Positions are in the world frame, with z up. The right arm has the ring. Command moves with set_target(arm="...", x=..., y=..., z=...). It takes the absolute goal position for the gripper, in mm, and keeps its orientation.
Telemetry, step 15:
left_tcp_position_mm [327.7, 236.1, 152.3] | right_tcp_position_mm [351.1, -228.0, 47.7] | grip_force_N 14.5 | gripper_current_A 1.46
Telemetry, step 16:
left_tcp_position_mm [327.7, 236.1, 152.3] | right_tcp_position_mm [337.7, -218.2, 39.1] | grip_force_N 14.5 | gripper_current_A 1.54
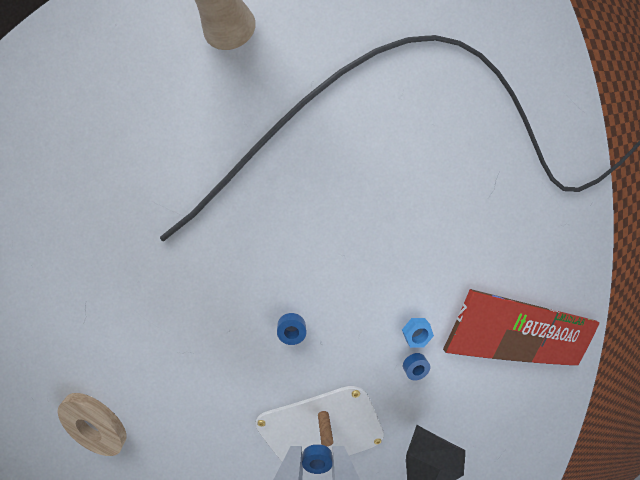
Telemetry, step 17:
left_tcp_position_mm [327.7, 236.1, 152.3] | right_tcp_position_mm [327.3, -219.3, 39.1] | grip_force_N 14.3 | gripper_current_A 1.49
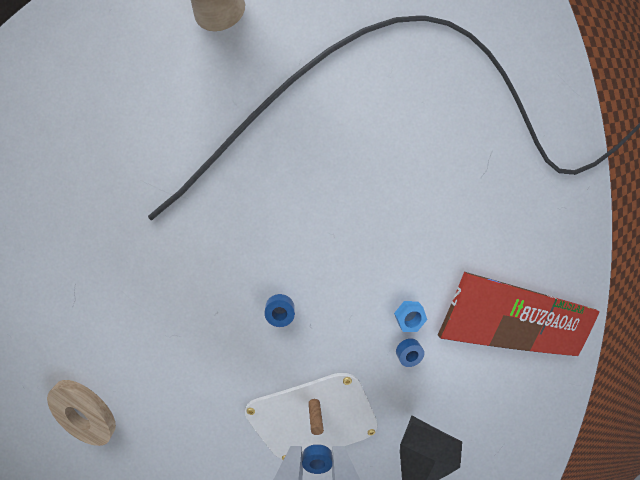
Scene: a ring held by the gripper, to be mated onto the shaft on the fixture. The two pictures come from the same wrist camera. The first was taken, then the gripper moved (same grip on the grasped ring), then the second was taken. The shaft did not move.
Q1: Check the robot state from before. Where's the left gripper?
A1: [327.7, 236.1, 152.3]
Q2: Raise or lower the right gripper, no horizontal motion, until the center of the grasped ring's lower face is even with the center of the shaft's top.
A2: set_target(arm="right", x=327.3, y=-219.3, z=26.4)
